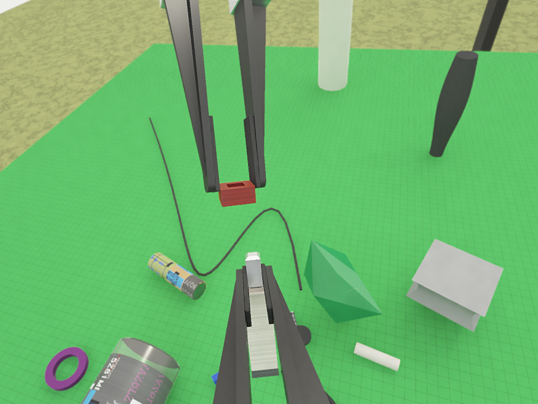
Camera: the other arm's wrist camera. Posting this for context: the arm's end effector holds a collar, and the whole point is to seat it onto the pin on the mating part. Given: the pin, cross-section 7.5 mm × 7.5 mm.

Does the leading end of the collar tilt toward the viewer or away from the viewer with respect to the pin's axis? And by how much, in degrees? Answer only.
toward, 1 degree
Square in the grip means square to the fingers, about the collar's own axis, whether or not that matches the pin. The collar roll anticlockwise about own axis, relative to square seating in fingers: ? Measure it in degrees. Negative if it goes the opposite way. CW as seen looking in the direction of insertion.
-11
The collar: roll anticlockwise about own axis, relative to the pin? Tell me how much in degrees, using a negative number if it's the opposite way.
9
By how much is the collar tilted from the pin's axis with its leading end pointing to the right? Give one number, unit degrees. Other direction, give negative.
-2
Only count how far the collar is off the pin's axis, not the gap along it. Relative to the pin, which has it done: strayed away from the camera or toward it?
away
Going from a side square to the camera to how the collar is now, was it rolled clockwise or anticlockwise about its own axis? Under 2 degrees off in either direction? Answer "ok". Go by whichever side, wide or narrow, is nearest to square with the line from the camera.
anticlockwise
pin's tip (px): (252, 254)
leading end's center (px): (237, 201)
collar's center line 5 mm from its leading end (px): (236, 191)
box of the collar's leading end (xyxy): [218, 195, 256, 207]
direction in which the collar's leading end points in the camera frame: [0.07, 0.97, 0.23]
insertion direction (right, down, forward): [0.10, 0.96, 0.25]
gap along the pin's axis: 28.2 mm
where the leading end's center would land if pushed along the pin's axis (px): (243, 253)
